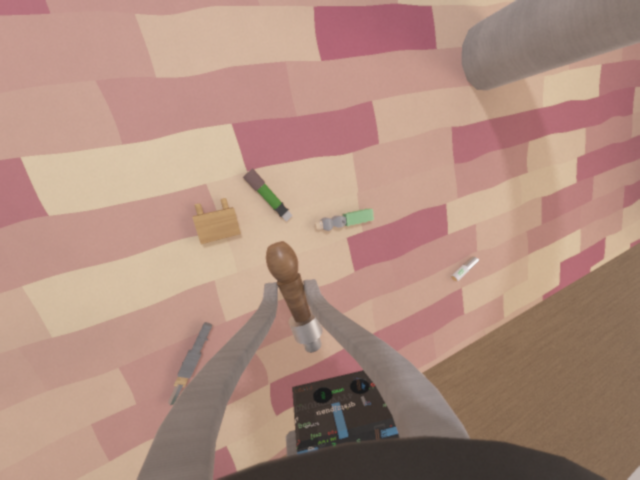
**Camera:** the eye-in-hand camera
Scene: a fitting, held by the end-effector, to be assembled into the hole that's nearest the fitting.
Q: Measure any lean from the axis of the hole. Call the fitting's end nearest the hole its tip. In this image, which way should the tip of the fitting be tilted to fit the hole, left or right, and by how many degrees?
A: Left, 9 degrees

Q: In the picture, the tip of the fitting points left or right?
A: right

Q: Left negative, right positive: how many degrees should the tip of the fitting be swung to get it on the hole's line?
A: -9°

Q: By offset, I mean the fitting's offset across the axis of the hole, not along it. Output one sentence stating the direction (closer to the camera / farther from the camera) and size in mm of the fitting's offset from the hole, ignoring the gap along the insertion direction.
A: The fitting is 1.8 mm farther from the camera.

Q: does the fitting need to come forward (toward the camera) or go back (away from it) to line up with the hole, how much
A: forward, 1.8 mm
